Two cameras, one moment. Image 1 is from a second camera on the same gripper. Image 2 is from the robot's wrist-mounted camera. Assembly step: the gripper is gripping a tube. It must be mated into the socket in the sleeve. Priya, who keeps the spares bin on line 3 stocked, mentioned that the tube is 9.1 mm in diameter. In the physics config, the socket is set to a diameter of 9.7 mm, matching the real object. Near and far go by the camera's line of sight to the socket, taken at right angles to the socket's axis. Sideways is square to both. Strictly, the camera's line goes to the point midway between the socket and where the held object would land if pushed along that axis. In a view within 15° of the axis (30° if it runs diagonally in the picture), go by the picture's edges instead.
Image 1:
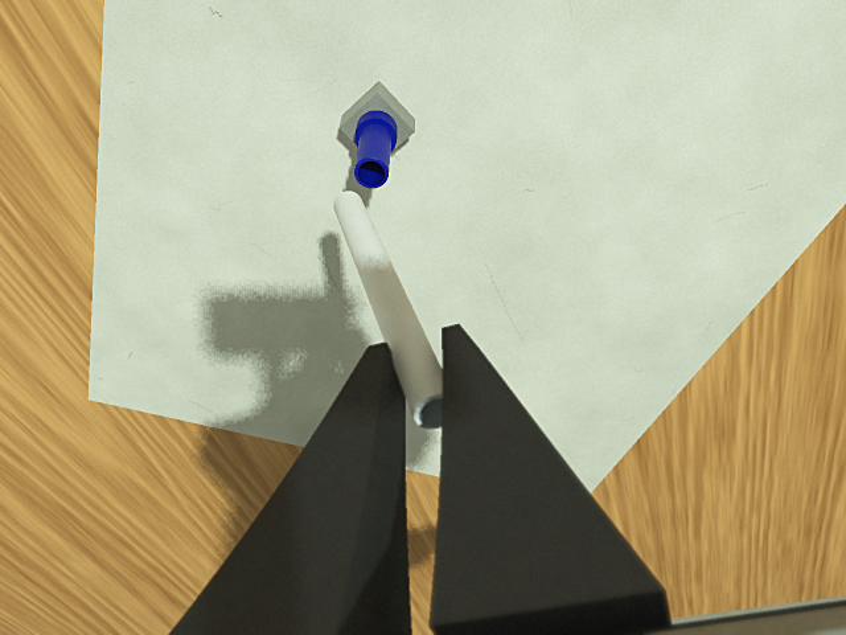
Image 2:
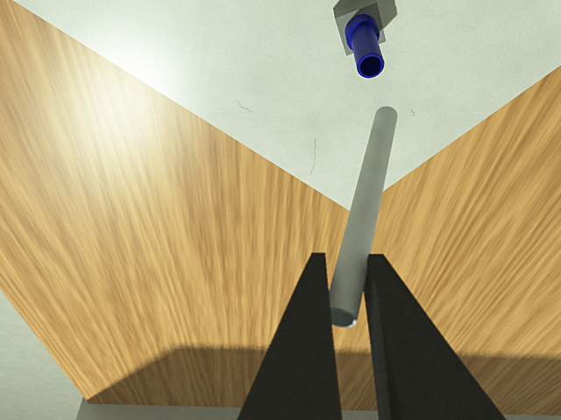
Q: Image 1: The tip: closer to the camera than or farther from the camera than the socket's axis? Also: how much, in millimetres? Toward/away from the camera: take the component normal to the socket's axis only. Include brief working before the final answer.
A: Image 1: tip at [347, 204], socket at [371, 173]
Image 2: tip at [386, 115], socket at [370, 66]
Let g be the gap along the axis, d the offset away from image 1's camera, and s the offset to the right in image 1
s ≈ -6.1 mm
In image 1 it looks 10.5 mm out along the axis: 0.47 g + 0.88 d + 0.02 s = 10.5
In image 2 it looks 20.9 mm out along the axis: 0.5 g - 0.52 d - 0.69 s = 20.9
Solving: g = 29.5 mm, d = -3.7 mm
Answer: Closer, 3.7 mm

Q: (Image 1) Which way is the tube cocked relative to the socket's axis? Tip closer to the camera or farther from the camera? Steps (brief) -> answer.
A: Tip at [347, 204]
50 mm back along its center line: [382, 286]
If it were straight, that would be at [330, 304]
The difference has a component of 20.9 px closer to the camera
At about 3.1 px/mm, that's 20.9 / 3.1 = 6.7 mm
Its back end leans asin(6.7 / 50) = 8° that way, so its tip points farther from the camera
Answer: Farther

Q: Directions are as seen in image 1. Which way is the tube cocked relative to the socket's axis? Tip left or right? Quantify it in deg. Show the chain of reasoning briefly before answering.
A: Tip at [347, 204]
50 mm back along its center line: [382, 286]
If it were straight, that would be at [330, 304]
The difference has a component of 48.9 px right
At about 3.97 px/mm, that's 48.9 / 3.97 = 12.3 mm
Its back end leans asin(12.3 / 50) = 14° that way, so its tip points left
Answer: Left, 14°

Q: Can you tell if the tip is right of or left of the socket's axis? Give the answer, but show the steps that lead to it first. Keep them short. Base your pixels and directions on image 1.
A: Tip at [347, 204], socket at [371, 173]
Gap along the axis ≈ 29.5 mm
Pushed straight in, it lands at [355, 161]
Its miss has a component of 17.5 px left
Scale that way ≈ 2.88 px/mm
Offset = 17.5 / 2.88 = 6.1 mm
Answer: Left
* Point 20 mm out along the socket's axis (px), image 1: [367, 202]
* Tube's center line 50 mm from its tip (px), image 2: [367, 197]
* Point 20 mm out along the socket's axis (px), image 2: [377, 90]
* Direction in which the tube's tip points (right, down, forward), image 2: [0.29, -0.69, 0.66]
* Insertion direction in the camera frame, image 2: [0.01, -0.73, 0.68]
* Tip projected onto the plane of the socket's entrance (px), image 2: [376, 78]
